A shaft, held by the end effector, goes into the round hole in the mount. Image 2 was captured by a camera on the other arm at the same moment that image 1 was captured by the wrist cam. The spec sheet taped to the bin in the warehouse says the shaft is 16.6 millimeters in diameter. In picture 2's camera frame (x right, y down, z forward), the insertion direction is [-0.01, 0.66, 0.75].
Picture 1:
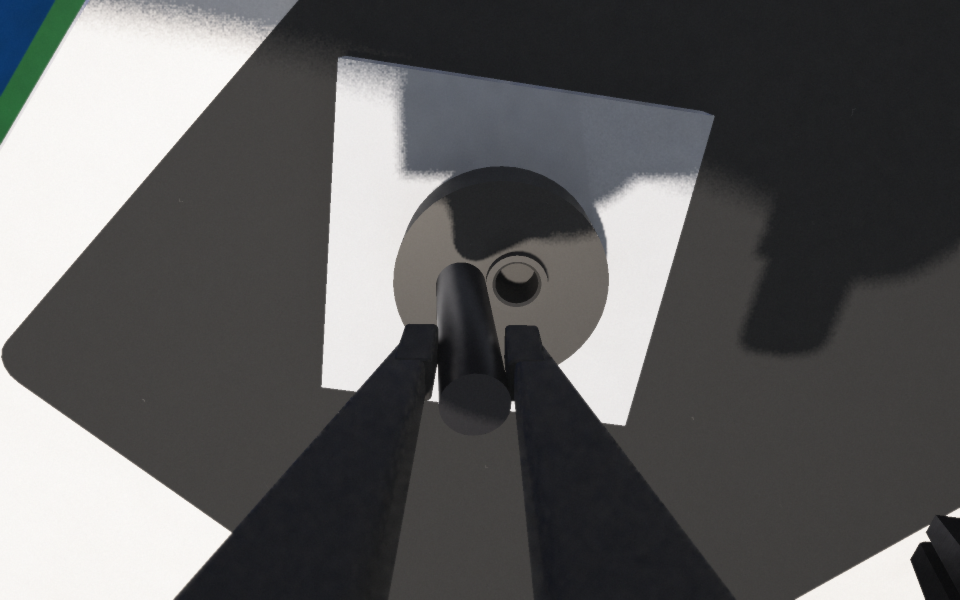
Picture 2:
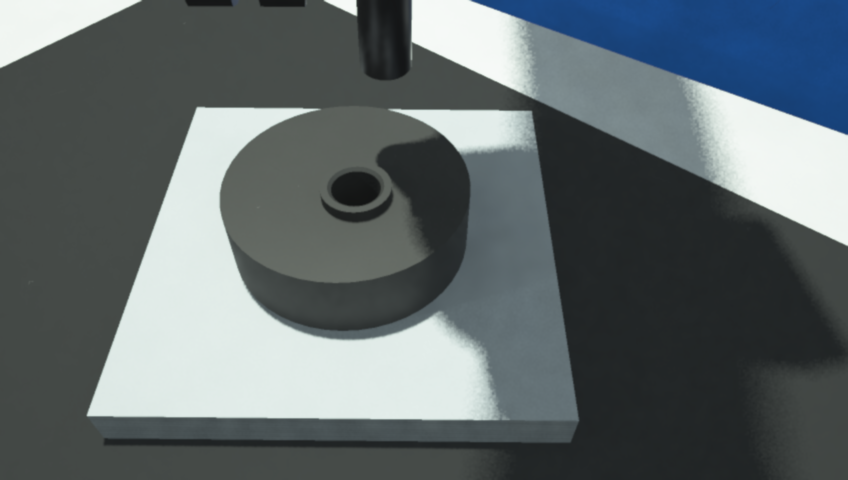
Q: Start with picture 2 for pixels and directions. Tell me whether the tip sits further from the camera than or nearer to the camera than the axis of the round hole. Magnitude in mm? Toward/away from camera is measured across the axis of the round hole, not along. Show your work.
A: Picture 2: tip at (385, 63), round hole at (355, 186)
Picture 1: tip at (460, 285), round hole at (516, 284)
Let g be the gap along the axis, d the offset away from picture 2's camera, and s the offset to the right in picture 2
s ≈ 12.4 mm
In picture 2 it looks 38.1 mm out along the axis: 0.72 g + 0.7 d - 0.03 s = 38.1
In picture 1 it looks -18.5 mm across the axis (right is positive): -0.98 d + 0.18 s = -18.5
Solving: g = 32.9 mm, d = 21.2 mm
Answer: further, 21.2 mm
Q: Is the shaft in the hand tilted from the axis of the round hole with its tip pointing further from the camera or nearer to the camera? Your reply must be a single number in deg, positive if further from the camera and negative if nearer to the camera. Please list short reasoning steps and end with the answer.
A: If it were straight, the shaft would be seen about 56° from end-on
It's seen about 51° from end-on
Its rear end leans 56 - 51 = 5° nearer to the camera, so its tip points further from the camera
Answer: 5
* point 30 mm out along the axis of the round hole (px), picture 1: (521, 318)
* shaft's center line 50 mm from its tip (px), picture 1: (469, 358)
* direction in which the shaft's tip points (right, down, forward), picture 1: [-0.07, -0.40, 0.91]
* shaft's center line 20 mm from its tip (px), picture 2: (384, 9)
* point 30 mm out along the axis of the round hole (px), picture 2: (349, 114)
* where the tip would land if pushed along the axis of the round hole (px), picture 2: (388, 142)
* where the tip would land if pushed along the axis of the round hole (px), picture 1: (463, 252)
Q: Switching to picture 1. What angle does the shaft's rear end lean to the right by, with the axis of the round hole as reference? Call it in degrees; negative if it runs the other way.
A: 5
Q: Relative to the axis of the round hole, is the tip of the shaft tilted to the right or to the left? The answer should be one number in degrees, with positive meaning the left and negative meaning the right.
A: 5
